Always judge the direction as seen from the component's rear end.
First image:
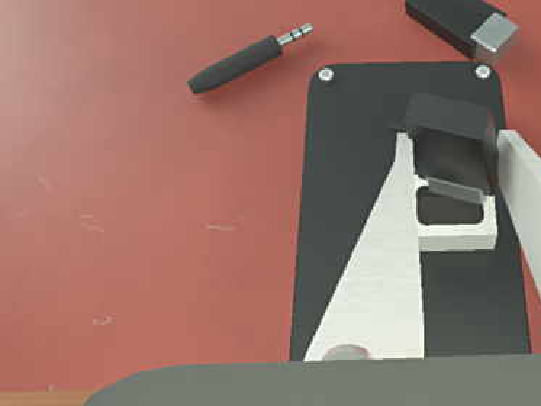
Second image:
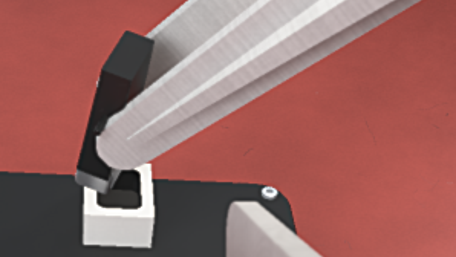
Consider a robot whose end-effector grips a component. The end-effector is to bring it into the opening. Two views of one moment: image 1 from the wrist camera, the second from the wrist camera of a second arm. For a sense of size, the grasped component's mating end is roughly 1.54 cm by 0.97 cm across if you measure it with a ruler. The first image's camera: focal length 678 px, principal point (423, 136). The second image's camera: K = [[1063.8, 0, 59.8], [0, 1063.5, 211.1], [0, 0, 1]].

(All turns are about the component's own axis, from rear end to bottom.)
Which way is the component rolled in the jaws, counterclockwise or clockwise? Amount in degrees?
clockwise, 19 degrees
